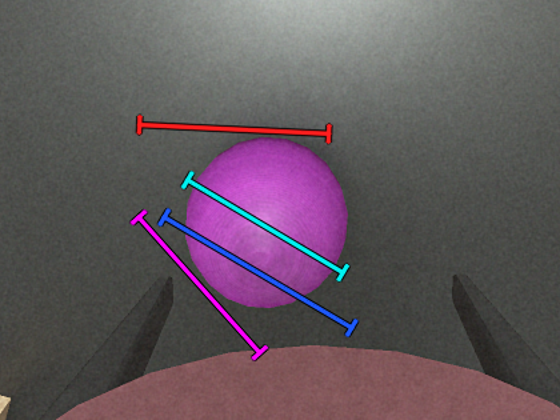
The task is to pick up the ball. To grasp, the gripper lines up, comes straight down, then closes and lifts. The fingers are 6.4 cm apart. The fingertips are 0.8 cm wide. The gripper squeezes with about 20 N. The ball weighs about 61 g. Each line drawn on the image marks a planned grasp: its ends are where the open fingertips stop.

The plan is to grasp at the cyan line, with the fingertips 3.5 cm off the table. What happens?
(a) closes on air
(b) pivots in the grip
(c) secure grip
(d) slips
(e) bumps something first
c
